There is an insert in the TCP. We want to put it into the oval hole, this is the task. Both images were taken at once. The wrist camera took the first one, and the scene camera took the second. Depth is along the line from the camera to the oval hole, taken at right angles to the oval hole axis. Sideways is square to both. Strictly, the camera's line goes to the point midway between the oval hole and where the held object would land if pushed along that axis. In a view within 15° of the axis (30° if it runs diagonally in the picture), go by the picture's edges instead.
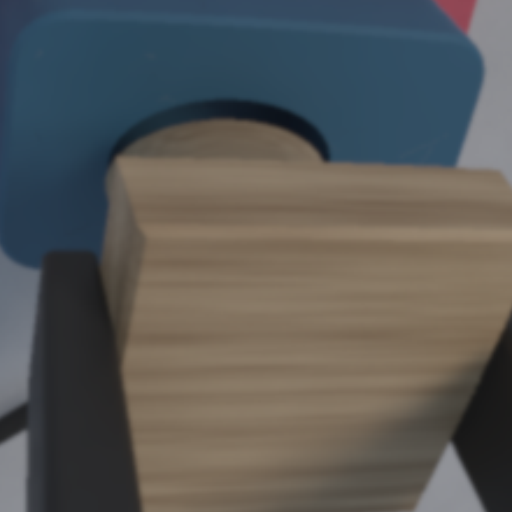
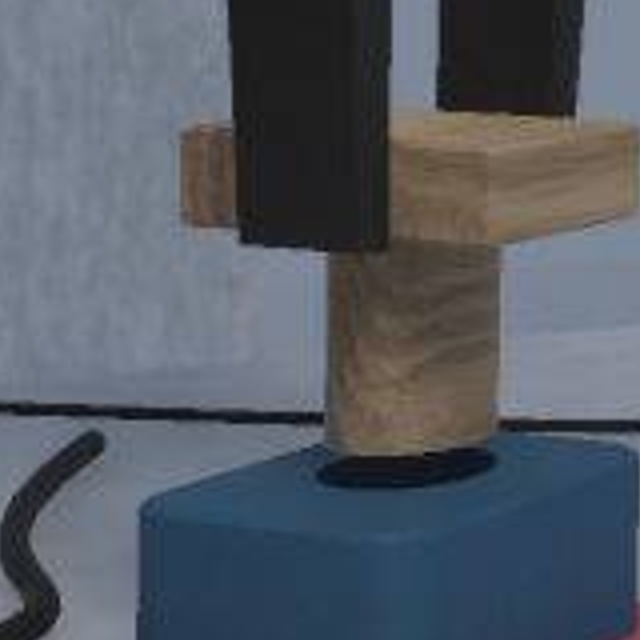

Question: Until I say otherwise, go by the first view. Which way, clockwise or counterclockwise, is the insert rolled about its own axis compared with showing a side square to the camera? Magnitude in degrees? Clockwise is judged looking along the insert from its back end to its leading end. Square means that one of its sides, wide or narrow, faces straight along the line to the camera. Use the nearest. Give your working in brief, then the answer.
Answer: Across its leading end, its midline runs from (107, 179) to (322, 184)
Square to the camera, that would run from (115, 226) to (321, 136)
So it's rolled about 29° clockwise
Answer: 29° clockwise
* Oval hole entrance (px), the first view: (222, 163)
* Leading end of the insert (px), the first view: (218, 181)
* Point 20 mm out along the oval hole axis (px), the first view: (254, 236)
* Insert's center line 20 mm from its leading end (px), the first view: (250, 257)
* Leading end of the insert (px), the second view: (412, 435)
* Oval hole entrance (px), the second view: (408, 467)
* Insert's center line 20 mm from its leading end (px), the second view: (414, 309)
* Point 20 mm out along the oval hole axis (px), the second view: (410, 341)
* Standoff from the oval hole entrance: 4.8 mm
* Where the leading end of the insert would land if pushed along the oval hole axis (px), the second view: (411, 465)
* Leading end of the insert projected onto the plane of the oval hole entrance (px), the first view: (211, 165)
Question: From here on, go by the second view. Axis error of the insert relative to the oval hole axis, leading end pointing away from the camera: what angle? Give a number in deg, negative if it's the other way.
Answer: 0
